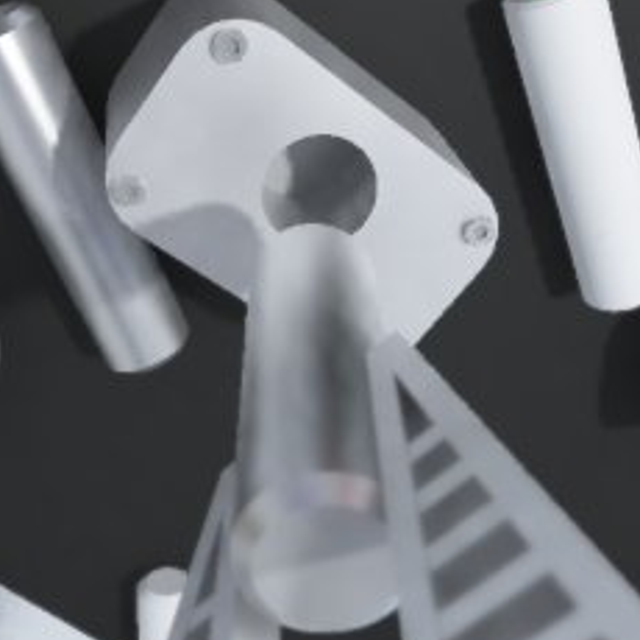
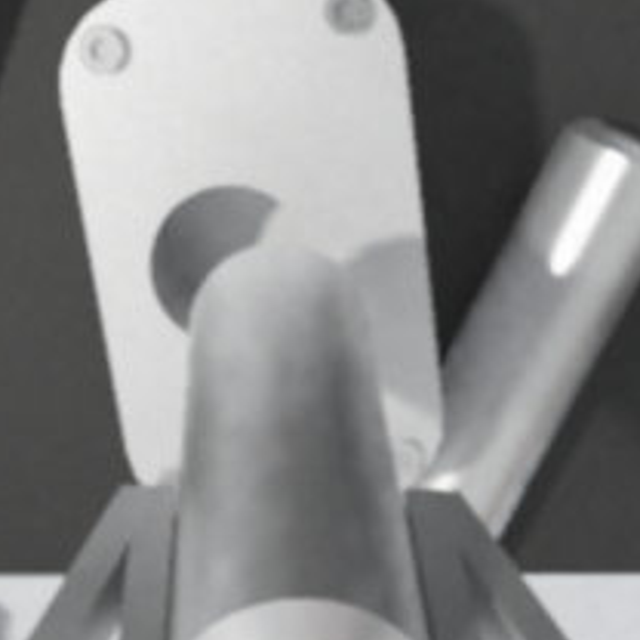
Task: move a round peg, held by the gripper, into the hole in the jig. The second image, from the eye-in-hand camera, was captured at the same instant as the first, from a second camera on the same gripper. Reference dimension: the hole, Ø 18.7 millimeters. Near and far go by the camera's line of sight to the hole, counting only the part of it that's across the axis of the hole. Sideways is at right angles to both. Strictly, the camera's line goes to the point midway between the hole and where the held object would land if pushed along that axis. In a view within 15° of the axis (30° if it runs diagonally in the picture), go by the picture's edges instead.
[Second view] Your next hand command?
Tilt the round peg's rear end 3 degrees to the left and 8 degrees toward the top of the picture, pivoting on its leading end. Move the round peg 6 mm to the left. Then slide it straight in.
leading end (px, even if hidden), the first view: (311, 278)
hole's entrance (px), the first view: (319, 192)
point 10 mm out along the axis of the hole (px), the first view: (330, 216)
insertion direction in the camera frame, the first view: [-0.13, -0.53, 0.84]
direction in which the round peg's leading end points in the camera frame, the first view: [0.01, -0.48, 0.88]
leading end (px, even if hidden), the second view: (278, 321)
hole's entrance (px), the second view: (230, 267)
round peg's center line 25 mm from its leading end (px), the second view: (284, 430)
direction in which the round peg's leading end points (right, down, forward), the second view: [0.01, -0.48, 0.88]
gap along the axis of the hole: 23 mm
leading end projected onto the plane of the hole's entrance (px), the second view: (284, 271)
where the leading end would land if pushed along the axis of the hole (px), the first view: (290, 217)
